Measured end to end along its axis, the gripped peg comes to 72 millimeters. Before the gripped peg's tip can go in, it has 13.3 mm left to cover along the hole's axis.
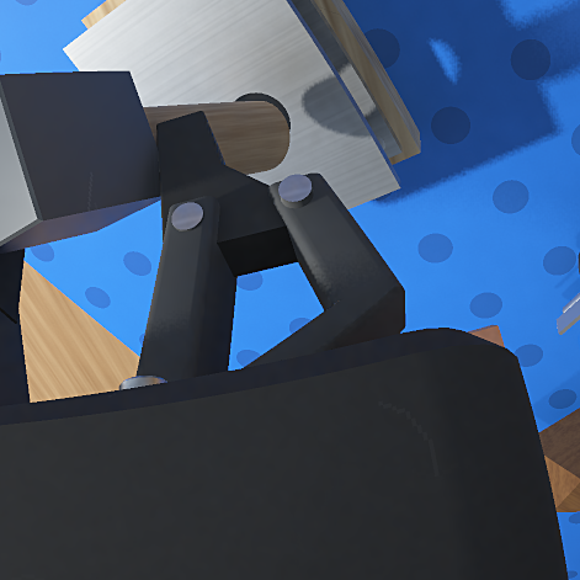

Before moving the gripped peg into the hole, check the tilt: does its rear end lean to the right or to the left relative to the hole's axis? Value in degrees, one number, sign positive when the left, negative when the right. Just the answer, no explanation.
30

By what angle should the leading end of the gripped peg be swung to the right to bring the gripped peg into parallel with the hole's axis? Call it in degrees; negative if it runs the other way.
-30

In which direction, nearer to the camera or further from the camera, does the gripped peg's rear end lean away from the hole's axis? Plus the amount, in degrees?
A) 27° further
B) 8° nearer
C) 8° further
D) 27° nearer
B

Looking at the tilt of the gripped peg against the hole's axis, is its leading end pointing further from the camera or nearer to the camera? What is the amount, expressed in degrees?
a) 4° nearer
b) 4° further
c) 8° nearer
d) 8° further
d

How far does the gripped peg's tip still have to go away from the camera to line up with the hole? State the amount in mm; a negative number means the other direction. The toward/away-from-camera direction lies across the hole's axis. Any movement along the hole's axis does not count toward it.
4.7

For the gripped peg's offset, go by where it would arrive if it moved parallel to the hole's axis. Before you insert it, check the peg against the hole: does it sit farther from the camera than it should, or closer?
Closer

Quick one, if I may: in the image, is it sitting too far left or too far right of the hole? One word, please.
right

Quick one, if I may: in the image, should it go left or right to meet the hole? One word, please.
left
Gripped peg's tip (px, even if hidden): (262, 135)
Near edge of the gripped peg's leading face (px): (276, 110)
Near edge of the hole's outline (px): (270, 96)
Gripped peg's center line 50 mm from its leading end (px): (93, 157)
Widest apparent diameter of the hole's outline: 65 px
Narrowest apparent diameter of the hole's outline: 56 px
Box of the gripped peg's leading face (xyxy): [238, 105, 288, 166]
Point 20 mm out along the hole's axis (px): (240, 160)
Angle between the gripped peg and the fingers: 58°
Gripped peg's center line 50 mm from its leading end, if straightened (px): (198, 272)
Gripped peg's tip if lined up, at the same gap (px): (246, 147)
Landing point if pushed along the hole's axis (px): (273, 111)
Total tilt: 31°
